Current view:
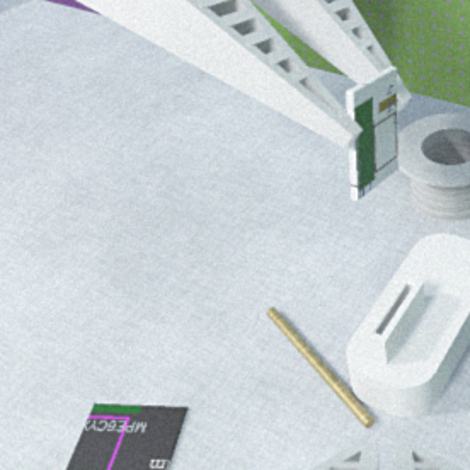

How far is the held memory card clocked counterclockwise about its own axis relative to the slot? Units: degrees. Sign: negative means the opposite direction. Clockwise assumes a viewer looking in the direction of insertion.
-1
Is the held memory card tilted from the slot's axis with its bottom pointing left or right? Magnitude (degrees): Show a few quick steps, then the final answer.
Bottom at [375, 184]
30 mm back along its center line: [372, 85]
If it were straight, that would be at [367, 97]
The difference has a component of 6.4 px right
At about 3.7 px/mm, that's 6.4 / 3.7 = 1.7 mm
Its back end leans asin(1.7 / 30) = 3° that way, so its bottom points left
Final answer: 3° left
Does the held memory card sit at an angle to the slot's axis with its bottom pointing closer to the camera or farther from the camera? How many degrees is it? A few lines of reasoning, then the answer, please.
If it were straight, the held memory card would be seen about 50° from end-on
It's seen about 64° from end-on
Its back end leans 64 - 50 = 14° farther from the camera, so its bottom points closer to the camera
Final answer: 14° closer
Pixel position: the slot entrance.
[394, 307]
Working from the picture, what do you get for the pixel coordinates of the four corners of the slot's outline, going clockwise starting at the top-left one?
[407, 282], [413, 284], [381, 334], [374, 331]
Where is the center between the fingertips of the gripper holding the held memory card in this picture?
[380, 121]
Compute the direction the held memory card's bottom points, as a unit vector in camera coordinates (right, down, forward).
[0.02, 0.87, 0.49]
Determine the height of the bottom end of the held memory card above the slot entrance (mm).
53.8
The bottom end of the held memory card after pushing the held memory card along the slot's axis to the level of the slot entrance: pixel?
[387, 304]
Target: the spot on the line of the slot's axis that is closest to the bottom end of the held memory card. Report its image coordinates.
[384, 187]
